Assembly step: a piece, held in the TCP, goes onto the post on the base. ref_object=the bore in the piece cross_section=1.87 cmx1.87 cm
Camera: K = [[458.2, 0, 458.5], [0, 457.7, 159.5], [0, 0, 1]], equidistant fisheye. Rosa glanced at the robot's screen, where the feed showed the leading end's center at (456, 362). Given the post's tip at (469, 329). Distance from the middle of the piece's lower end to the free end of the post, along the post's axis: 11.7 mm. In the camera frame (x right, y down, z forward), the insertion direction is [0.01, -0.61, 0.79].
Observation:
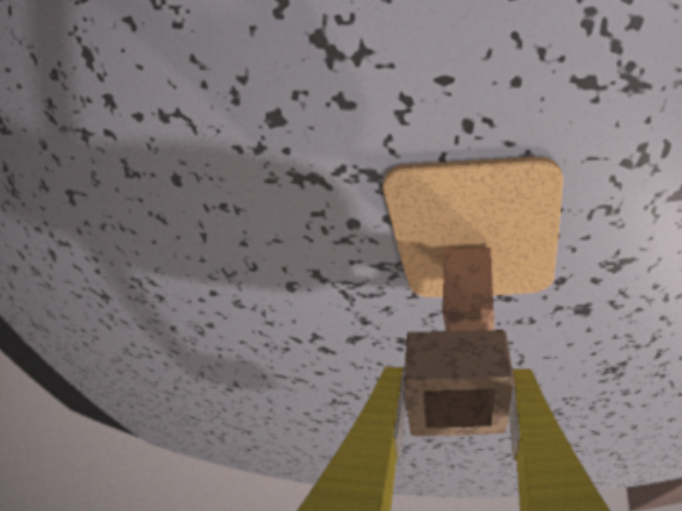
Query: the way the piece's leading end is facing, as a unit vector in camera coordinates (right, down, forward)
[-0.04, -0.41, 0.91]
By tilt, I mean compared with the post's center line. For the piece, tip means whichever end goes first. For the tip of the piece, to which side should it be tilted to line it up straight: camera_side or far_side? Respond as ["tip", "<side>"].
["tip", "camera_side"]
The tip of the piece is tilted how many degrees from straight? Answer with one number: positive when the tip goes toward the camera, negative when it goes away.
-14°
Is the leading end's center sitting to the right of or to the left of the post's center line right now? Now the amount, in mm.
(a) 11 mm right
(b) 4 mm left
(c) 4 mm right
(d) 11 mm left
b
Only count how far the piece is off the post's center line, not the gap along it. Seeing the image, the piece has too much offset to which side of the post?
The left
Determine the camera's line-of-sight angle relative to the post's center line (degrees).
59 degrees
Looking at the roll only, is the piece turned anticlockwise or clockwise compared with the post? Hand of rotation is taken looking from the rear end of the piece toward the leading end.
clockwise
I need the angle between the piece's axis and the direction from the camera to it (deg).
49 degrees
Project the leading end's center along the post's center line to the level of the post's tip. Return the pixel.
(457, 329)
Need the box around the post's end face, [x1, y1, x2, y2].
[448, 318, 488, 338]
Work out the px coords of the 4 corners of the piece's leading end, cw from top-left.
(406, 330), (506, 328), (500, 387), (412, 390)
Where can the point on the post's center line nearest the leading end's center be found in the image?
(469, 362)
